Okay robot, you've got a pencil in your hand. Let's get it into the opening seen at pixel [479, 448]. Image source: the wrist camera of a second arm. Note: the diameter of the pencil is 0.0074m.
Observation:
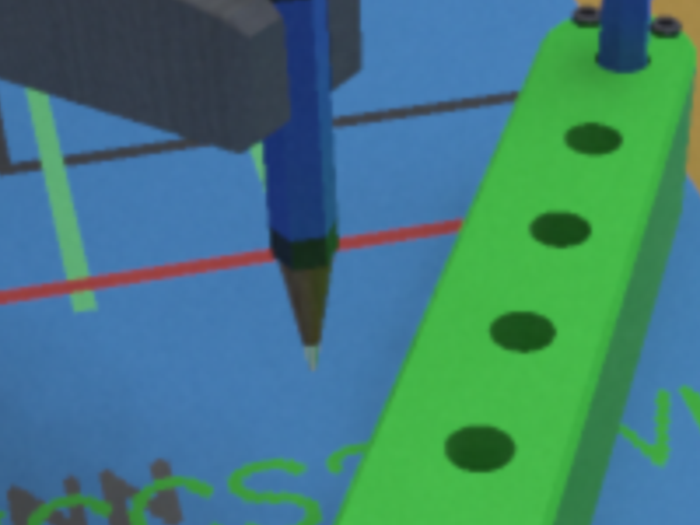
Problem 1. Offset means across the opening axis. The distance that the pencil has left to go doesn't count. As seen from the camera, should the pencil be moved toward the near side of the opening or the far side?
near
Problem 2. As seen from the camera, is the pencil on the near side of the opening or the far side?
far
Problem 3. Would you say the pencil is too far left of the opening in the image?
Yes
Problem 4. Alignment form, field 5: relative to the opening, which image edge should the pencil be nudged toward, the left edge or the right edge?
Right edge
